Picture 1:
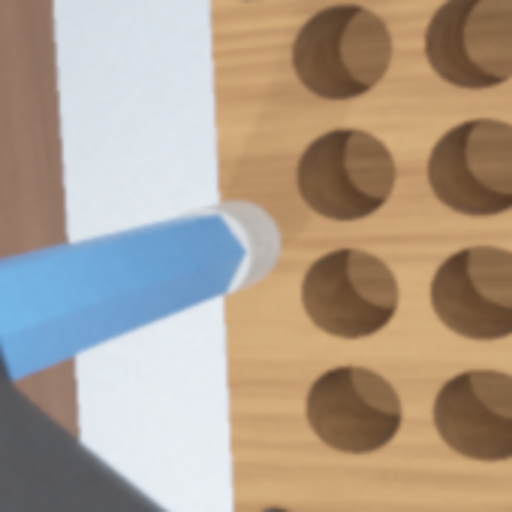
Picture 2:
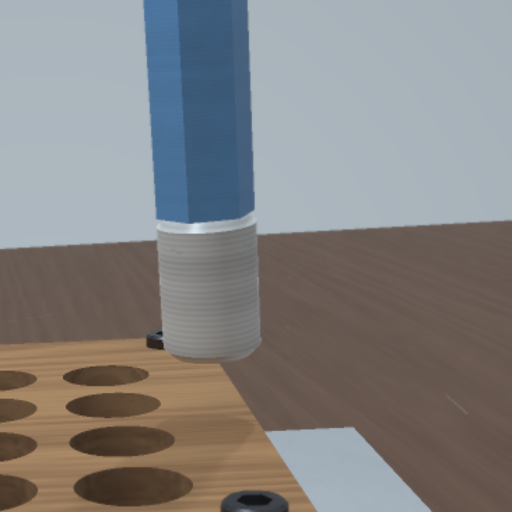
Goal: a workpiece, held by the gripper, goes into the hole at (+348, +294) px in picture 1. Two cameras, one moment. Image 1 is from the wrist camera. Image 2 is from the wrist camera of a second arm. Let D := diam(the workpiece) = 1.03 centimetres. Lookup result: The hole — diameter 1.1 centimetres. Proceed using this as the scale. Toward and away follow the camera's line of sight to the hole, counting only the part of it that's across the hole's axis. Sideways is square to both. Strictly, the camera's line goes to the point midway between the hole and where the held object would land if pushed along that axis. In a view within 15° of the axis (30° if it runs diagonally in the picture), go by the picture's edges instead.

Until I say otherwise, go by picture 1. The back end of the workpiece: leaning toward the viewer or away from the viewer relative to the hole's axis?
Toward

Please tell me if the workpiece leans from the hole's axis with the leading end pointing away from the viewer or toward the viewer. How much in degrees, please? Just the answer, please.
Away, 3°

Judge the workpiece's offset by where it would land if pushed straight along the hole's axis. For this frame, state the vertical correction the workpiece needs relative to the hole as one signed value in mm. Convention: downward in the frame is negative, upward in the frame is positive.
-11 mm

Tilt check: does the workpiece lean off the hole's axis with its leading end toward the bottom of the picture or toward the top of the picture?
Down

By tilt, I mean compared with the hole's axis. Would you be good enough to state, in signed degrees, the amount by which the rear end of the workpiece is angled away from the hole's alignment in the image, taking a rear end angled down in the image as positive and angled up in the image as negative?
-2°

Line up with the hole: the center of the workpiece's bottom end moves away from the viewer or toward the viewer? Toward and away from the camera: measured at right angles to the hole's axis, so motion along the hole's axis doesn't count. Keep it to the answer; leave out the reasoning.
Toward

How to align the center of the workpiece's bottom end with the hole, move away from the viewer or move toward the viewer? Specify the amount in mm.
Toward, 6 mm
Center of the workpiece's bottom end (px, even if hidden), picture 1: (237, 243)
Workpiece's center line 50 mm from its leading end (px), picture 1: (85, 291)
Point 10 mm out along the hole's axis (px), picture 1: (325, 308)
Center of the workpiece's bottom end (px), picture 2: (212, 352)
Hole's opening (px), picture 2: (113, 404)
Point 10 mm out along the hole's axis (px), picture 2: (110, 319)
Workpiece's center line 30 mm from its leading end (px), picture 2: (198, 64)
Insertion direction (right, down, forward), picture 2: [0.05, 0.97, 0.25]
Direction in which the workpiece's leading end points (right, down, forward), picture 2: [0.09, 0.95, 0.30]
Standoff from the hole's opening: 7 mm
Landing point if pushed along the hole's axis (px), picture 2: (213, 417)
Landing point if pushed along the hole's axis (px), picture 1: (256, 234)

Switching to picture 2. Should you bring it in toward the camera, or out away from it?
Out away from it

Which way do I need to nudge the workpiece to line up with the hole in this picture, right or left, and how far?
Left, 11 mm

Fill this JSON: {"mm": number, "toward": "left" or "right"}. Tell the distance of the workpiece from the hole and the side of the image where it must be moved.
{"mm": 11, "toward": "left"}
